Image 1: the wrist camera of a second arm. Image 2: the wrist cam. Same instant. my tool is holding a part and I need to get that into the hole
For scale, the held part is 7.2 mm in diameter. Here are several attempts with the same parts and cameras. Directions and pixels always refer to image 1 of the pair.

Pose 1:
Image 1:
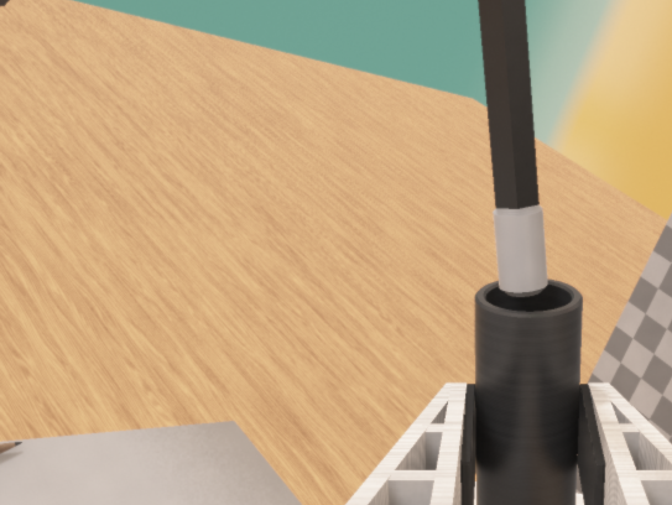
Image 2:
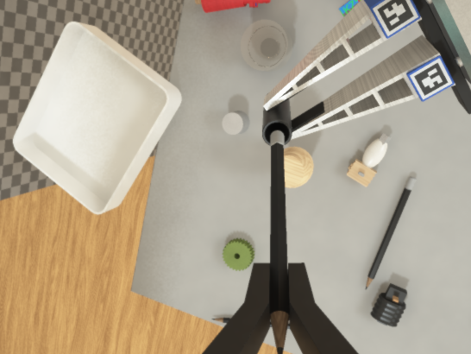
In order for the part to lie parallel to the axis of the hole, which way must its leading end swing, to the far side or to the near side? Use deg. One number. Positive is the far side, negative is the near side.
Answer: 3
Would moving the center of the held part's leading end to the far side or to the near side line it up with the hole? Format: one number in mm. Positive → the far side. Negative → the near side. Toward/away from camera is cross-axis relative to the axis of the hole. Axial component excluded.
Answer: -0.3
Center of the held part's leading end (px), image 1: (524, 291)
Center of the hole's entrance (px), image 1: (528, 294)
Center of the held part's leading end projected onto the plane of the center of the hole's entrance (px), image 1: (524, 293)

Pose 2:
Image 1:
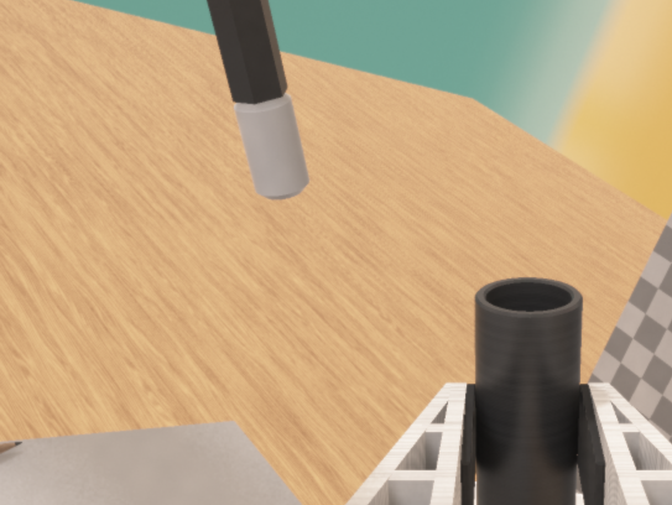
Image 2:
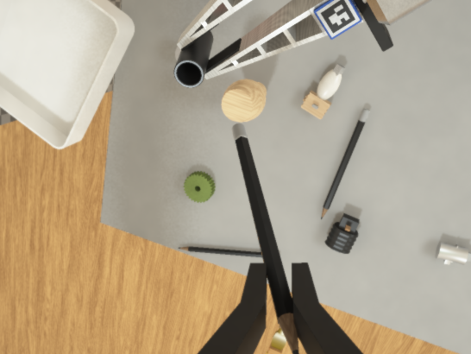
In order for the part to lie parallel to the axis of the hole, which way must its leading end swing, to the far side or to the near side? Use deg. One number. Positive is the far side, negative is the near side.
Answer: -9
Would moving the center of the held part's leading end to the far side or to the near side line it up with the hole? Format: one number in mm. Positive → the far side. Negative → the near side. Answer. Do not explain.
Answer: 5.8
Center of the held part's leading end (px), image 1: (284, 191)
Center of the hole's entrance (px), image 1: (528, 294)
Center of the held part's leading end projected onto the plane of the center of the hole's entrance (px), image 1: (294, 317)

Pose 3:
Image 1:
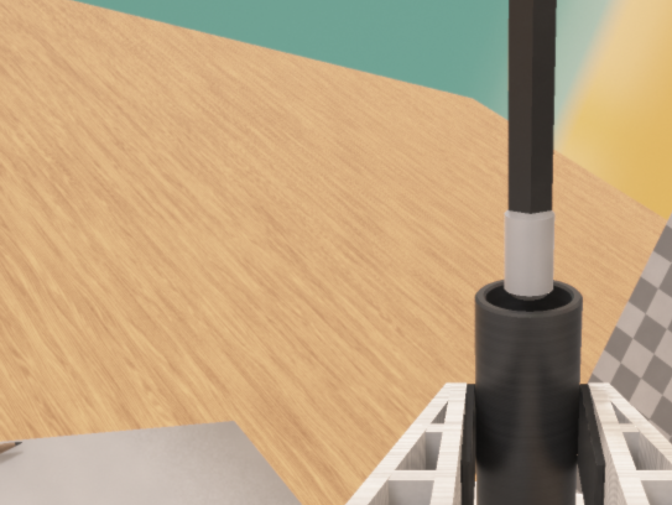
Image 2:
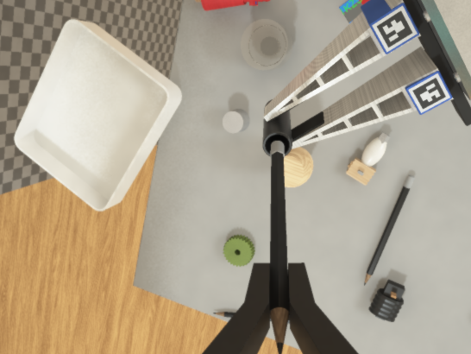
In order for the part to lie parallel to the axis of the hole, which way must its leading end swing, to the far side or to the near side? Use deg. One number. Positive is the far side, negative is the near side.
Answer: 0
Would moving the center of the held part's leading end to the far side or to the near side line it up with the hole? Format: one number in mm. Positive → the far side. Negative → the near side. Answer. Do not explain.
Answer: 0.0
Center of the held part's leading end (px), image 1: (528, 293)
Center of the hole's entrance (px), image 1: (528, 294)
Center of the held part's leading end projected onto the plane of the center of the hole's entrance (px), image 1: (528, 294)
